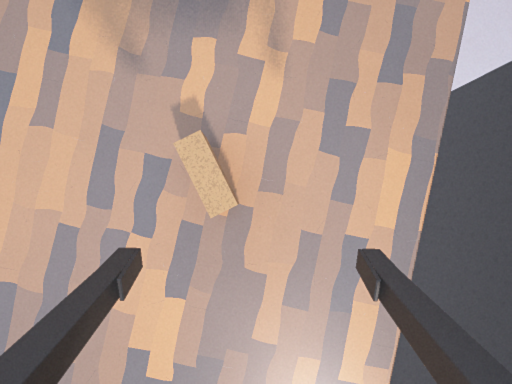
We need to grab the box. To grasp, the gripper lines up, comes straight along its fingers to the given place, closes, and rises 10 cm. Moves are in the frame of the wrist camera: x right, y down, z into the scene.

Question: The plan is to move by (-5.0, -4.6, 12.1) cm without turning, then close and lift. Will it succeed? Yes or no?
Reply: Yes

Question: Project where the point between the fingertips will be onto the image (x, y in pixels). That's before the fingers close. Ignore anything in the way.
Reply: (192, 174)

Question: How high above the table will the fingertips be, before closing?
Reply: 2.3 cm
